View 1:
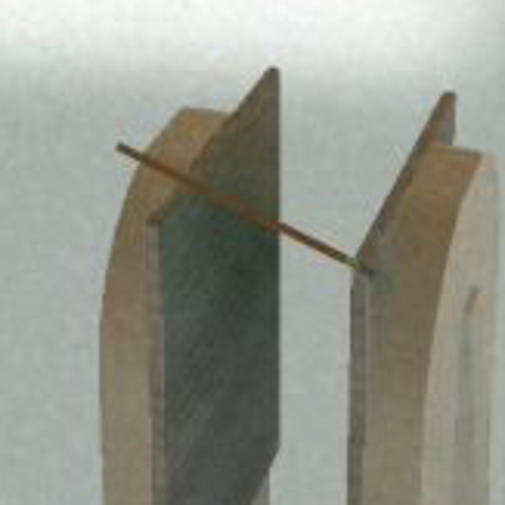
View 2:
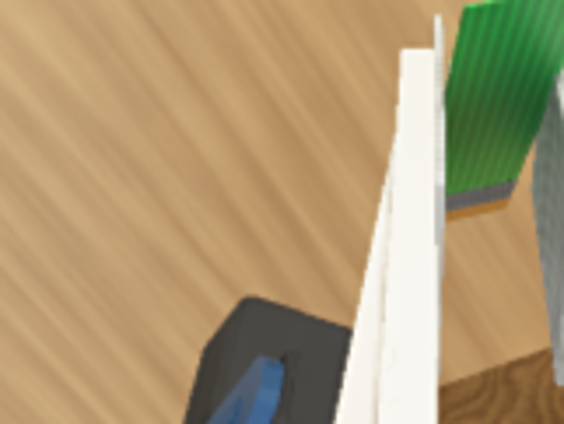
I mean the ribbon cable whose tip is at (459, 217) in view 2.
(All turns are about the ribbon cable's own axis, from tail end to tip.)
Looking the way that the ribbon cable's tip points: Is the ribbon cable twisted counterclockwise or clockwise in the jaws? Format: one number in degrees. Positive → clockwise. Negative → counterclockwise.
-16

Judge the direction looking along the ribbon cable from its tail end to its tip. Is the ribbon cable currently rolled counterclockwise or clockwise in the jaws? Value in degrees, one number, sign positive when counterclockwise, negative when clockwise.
16

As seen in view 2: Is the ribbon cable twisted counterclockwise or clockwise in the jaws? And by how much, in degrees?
Counterclockwise, 16 degrees

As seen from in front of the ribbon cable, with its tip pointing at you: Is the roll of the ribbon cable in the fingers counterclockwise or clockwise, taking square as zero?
Clockwise
